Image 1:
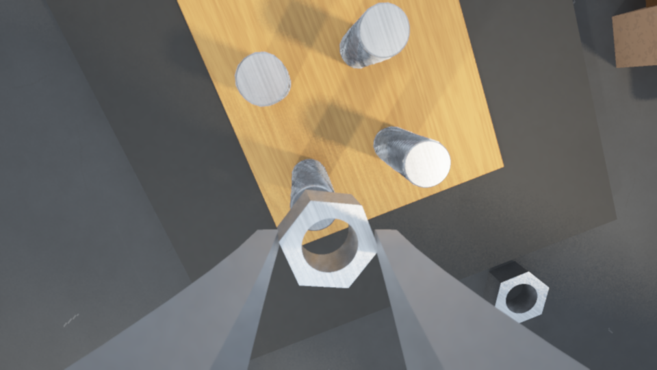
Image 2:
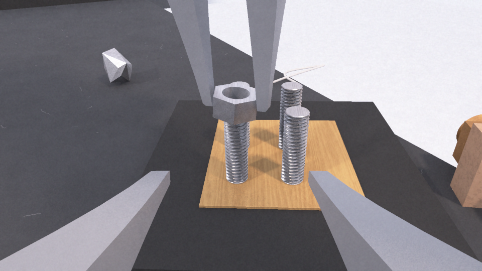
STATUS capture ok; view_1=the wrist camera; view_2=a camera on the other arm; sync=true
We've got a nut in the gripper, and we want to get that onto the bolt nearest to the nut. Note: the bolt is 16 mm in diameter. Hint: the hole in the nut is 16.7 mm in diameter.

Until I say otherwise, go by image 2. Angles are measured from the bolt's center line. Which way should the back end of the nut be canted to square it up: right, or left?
It should be canted left.
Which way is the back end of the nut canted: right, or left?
It's canted right.
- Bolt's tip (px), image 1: (314, 208)
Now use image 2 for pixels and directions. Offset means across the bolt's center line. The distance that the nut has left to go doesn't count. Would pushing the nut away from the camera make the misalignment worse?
No
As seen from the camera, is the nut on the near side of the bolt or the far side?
near
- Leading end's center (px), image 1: (323, 230)
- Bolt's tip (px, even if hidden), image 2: (235, 110)
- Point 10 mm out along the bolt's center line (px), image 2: (235, 96)
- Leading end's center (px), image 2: (234, 113)
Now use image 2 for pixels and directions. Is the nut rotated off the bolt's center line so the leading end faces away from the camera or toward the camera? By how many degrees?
Away, 2°
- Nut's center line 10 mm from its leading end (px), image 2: (235, 98)
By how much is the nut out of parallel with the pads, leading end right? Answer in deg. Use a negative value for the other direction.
-9
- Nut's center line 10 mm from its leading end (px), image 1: (328, 241)
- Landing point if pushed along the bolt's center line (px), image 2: (234, 115)
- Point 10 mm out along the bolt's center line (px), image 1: (316, 218)
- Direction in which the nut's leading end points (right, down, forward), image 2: [-0.06, 0.84, 0.54]
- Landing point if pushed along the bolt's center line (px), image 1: (322, 228)
